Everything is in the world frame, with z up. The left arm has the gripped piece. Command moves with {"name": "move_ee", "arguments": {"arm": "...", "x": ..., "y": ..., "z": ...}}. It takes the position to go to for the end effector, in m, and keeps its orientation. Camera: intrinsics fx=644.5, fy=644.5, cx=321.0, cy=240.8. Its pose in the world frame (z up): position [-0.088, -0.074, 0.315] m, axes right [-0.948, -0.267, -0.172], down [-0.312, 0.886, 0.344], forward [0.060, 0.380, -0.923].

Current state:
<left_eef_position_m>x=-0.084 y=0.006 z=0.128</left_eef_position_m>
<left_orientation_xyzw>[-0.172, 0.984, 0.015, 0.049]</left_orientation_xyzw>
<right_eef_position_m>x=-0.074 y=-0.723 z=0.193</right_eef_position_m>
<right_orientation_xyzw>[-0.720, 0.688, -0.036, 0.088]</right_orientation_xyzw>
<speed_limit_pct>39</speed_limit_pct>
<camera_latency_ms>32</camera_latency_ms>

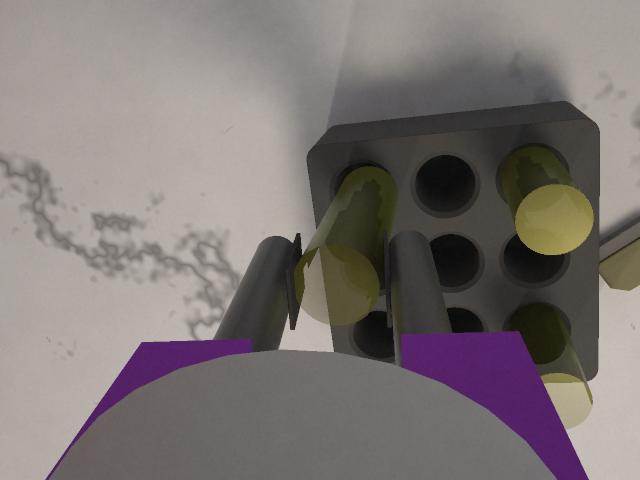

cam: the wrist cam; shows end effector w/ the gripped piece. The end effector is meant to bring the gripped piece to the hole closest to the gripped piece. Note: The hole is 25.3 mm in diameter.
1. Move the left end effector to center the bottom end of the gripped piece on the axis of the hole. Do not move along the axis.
{"name": "move_ee", "arguments": {"arm": "left", "x": -0.081, "y": 0.007, "z": 0.128}}
